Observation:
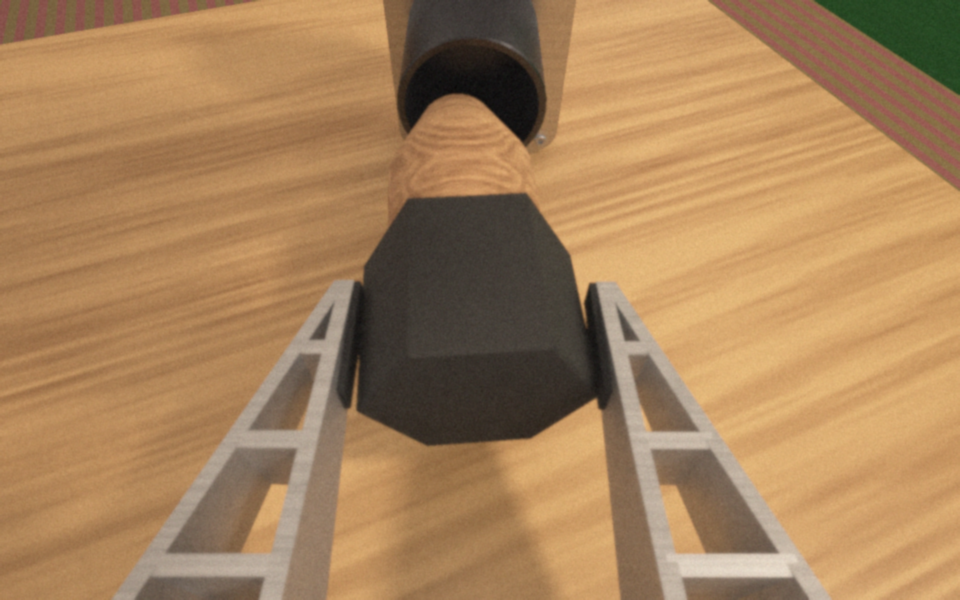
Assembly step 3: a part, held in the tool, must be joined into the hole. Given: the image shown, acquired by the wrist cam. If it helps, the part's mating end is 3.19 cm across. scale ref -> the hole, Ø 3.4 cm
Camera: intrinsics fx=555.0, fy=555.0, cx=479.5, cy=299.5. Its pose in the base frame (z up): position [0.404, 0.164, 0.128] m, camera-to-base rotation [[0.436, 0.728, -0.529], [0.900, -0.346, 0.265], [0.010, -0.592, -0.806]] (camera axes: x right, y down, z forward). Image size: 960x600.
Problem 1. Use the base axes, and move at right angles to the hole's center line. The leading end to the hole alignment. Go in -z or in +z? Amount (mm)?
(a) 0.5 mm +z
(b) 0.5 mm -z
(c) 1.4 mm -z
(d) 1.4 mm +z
c
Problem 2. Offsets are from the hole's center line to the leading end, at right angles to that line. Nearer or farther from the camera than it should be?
nearer
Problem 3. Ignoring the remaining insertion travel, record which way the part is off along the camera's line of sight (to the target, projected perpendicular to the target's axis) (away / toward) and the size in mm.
Toward, 1.3 mm
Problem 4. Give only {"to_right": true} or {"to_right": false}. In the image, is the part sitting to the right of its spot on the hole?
{"to_right": false}
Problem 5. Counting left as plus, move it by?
-3.6 mm
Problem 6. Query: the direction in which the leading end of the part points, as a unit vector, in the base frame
[-0.93, 0.37, 0.02]
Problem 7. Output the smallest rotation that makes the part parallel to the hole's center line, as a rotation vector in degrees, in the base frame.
[-1, -1, -4]
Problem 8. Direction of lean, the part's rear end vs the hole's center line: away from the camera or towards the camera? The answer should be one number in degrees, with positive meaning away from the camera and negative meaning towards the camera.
1
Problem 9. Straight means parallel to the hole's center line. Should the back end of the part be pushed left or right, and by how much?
Left, 4°
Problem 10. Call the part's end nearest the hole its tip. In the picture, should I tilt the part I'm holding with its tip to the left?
No
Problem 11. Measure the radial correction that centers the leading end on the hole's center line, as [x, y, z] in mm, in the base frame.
[1.6, 3.2, -1.4]
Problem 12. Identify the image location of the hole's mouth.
[471, 109]
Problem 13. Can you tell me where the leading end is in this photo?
[456, 124]
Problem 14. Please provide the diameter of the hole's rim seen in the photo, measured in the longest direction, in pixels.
134
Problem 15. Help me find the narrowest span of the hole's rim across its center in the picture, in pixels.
117
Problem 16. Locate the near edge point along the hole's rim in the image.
[474, 45]
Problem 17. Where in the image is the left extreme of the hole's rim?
[404, 106]
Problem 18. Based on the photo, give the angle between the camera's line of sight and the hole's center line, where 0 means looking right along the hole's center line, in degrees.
35
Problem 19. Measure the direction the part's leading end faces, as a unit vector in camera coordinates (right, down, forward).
[-0.08, -0.82, 0.57]
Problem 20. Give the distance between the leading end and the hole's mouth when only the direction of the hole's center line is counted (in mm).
8.2
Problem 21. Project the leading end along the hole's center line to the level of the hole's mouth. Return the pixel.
[457, 104]
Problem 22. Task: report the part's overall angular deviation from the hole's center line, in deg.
5
